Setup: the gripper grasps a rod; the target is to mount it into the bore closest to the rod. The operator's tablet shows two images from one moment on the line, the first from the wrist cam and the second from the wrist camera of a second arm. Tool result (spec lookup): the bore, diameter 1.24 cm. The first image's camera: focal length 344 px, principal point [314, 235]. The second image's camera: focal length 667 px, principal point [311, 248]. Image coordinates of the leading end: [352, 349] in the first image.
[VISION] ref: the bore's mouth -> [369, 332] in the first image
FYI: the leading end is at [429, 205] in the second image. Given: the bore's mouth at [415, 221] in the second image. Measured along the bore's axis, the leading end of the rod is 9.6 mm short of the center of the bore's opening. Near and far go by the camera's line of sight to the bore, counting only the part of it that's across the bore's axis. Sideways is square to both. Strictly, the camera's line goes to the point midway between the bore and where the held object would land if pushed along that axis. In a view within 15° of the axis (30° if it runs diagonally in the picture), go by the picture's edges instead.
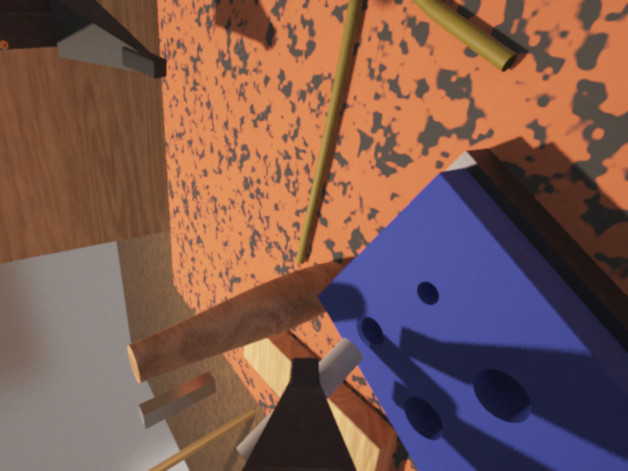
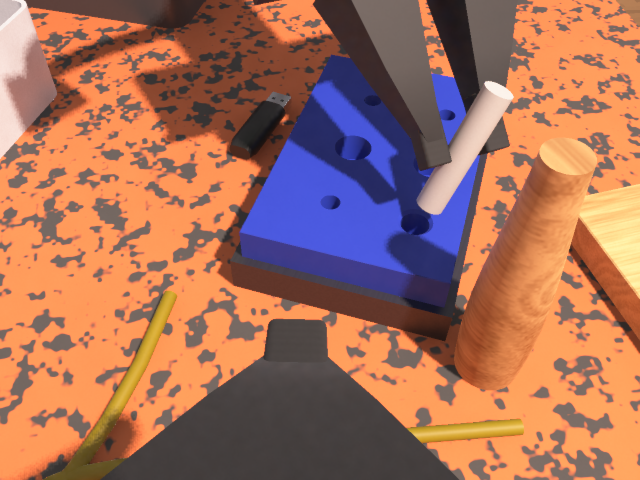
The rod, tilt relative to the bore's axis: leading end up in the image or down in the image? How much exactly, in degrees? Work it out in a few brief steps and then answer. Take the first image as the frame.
Leading end at [352, 349]
10 mm back along its center line: [336, 366]
If it were straight, that would be at [335, 359]
The difference has a component of 6.6 px down in the image
At about 2.62 px/mm, that's 6.6 / 2.62 = 2.5 mm
Its tail end leans asin(2.5 / 10) = 14° that way, so its leading end points up in the image
Final answer: up, 14°
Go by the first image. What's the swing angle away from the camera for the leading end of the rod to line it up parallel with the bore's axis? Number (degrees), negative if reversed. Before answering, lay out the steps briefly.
Leading end at [352, 349]
10 mm back along its center line: [336, 366]
If it were straight, that would be at [335, 359]
The difference has a component of 3.8 px farther from the camera
At about 1.38 px/mm, that's 3.8 / 1.38 = 2.8 mm
Its tail end leans asin(2.8 / 10) = 16° that way, so its leading end points closer to the camera
Final answer: +16
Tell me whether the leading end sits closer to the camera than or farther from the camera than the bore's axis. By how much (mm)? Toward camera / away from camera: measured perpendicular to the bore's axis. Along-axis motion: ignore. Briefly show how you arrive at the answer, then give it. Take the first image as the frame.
The first image: leading end at [352, 349], bore at [369, 332]
The second image: leading end at [429, 205], bore at [415, 221]
Let g be the gap along the axis, d the offset away from the first image's camera, and s the offset downward in the first image
s ≈ 2.2 mm
In the first image it looks 10.0 mm out along the axis: 0.76 g + 0.65 d - 0.01 s = 10.0
In the second image it looks 4.4 mm across the axis (right is positive): 0.99 d + 0.1 s = 4.4
Solving: g = 9.6 mm, d = 4.2 mm
Final answer: farther, 4.2 mm
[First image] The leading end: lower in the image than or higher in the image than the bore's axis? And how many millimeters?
lower, 2.2 mm
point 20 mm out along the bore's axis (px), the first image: [336, 351]
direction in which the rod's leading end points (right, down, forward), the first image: [0.70, -0.55, 0.46]
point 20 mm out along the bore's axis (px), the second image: [421, 188]
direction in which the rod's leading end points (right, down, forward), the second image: [-0.35, 0.71, 0.61]
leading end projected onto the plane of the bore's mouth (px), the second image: [426, 220]
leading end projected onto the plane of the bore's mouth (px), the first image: [367, 340]
